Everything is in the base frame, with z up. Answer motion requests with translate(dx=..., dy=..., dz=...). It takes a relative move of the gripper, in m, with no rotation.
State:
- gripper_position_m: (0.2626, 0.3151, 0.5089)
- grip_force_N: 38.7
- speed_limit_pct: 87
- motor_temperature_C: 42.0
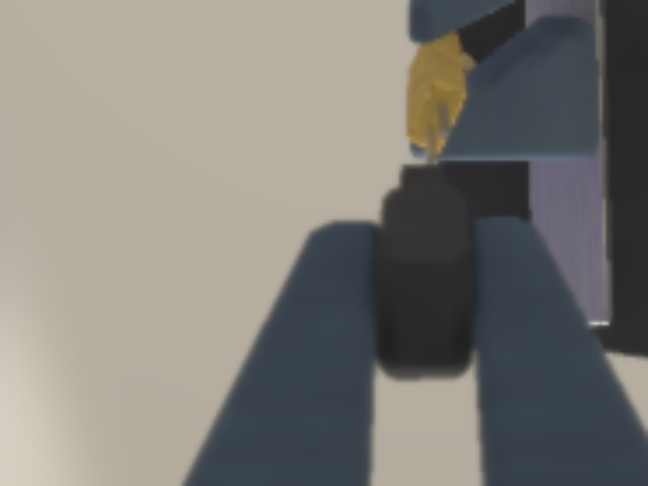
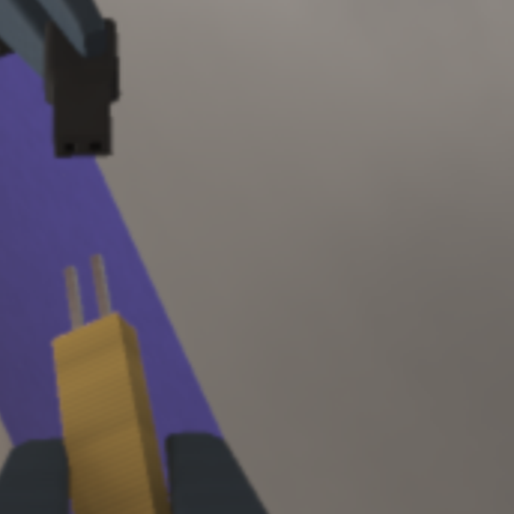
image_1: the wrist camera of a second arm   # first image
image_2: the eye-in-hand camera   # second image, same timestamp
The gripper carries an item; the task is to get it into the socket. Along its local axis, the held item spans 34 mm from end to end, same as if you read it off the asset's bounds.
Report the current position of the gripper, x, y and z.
(0.2626, 0.3151, 0.5089)
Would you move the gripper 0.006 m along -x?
translate(dx=-0.0060, dy=0.0000, dz=0.0000)
